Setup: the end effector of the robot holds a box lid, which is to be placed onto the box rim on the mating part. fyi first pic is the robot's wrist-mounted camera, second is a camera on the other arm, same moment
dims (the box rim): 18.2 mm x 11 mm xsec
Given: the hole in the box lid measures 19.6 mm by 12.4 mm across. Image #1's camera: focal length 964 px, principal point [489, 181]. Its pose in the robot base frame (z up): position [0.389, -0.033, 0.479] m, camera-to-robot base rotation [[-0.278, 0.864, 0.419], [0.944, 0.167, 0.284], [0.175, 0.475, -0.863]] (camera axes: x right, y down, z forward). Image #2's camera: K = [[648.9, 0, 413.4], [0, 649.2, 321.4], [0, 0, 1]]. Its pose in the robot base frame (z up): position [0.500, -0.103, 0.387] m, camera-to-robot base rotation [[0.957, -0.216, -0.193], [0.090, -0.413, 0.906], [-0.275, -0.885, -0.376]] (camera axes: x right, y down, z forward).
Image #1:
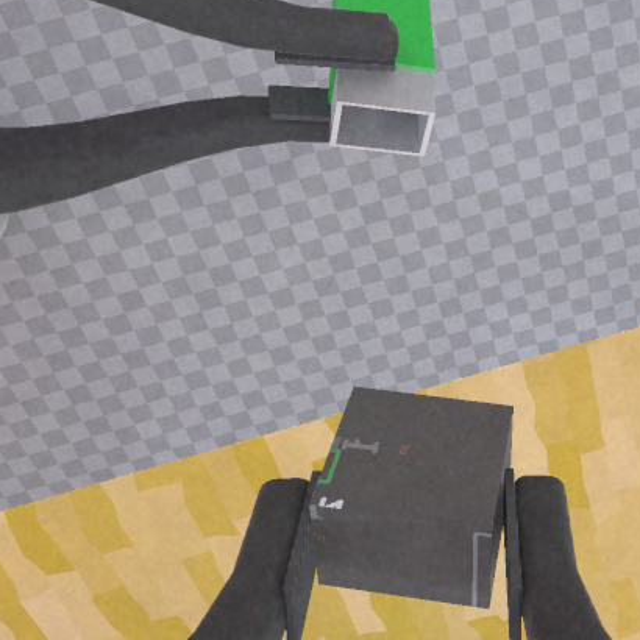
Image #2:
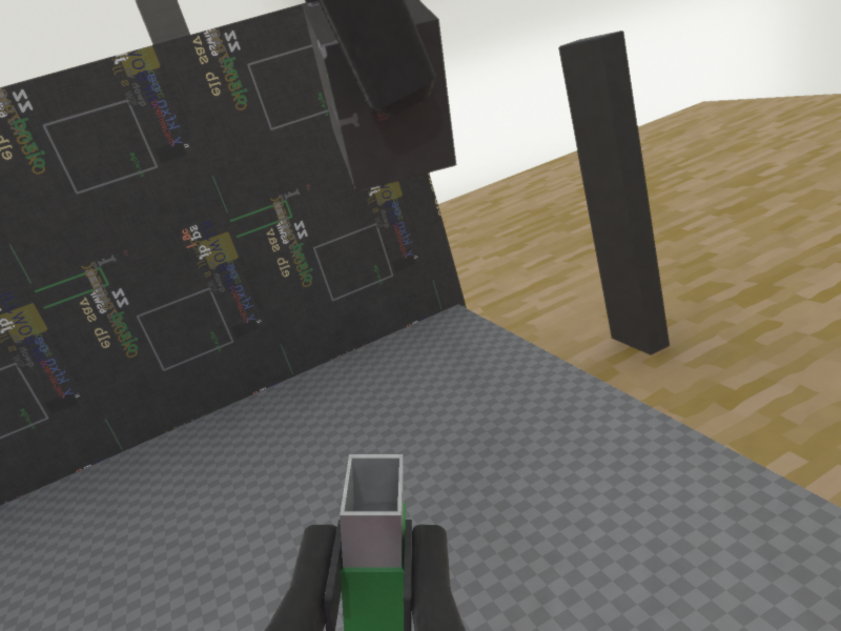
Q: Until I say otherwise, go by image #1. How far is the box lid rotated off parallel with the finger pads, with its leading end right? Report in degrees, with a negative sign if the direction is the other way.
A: 10
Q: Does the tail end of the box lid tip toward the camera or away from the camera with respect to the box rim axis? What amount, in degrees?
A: Toward, 12 degrees
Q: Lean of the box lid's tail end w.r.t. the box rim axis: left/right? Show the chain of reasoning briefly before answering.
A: Leading end at [433, 434]
20 mm back along its center line: [403, 549]
If it were straight, that would be at [441, 568]
The difference has a component of 37.5 px left
At about 7.73 px/mm, that's 37.5 / 7.73 = 4.9 mm
Its tail end leans asin(4.9 / 20) = 14° that way, so its leading end points right
Answer: Left
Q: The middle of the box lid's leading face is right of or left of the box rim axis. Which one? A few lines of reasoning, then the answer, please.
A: Leading end at [433, 434], box rim at [382, 129]
Gap along the axis ≈ 61.7 mm
Pushed straight on, it lands at [417, 150]
Its miss has a component of 34.6 px right
Scale that way ≈ 5.3 px/mm
Offset = 34.6 / 5.3 = 6.5 mm
Answer: Right
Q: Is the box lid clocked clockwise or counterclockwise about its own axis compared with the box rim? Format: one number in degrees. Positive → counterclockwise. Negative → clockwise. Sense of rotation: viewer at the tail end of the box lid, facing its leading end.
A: 13
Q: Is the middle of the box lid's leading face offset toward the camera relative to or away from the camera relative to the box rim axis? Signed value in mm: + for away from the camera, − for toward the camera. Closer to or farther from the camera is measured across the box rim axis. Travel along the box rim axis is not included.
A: 5.5
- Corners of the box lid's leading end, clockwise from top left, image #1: [354, 384], [513, 404], [510, 481], [359, 461]
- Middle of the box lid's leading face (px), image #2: [391, 148]
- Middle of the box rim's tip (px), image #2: [373, 483]
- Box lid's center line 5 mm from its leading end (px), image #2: [385, 119]
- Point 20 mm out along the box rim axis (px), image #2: [370, 393]
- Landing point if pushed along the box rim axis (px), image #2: [395, 459]
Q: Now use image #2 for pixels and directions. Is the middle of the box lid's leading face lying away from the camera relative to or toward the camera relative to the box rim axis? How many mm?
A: Away, 7.2 mm
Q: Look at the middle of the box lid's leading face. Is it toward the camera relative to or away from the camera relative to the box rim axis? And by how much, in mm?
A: Away, 7.2 mm
